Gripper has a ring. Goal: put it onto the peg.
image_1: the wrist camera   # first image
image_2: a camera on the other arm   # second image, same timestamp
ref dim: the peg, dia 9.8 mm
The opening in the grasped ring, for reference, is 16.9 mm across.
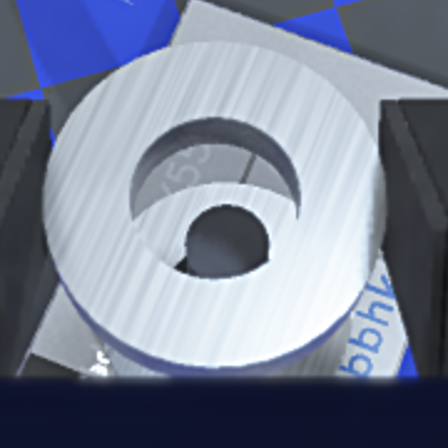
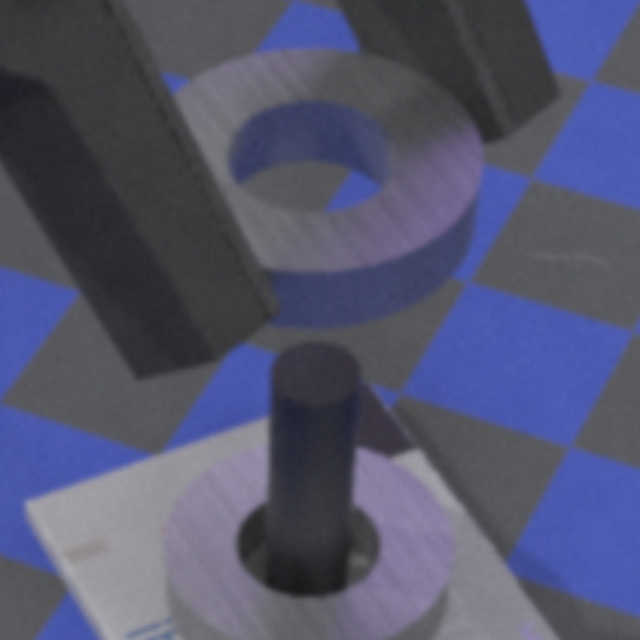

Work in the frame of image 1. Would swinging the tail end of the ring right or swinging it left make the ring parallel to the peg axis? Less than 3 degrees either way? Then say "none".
none

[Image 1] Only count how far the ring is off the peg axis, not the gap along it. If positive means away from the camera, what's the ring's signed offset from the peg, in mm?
-3.0 mm

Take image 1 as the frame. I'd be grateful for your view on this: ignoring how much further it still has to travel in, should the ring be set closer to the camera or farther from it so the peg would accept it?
farther
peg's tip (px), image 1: (227, 244)
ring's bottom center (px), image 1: (214, 220)
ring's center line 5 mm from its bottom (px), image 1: (215, 204)
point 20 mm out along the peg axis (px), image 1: (228, 186)
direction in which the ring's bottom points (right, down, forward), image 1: [0.00, 0.39, 0.92]
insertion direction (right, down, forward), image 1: [0.00, 0.38, 0.92]
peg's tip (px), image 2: (315, 372)
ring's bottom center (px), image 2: (309, 215)
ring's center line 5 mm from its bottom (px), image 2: (310, 174)
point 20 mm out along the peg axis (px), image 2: (322, 218)
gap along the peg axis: 17.9 mm
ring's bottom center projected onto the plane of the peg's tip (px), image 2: (303, 353)
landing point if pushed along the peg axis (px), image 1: (214, 269)

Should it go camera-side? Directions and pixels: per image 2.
Yes.

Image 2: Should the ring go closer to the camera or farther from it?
Closer
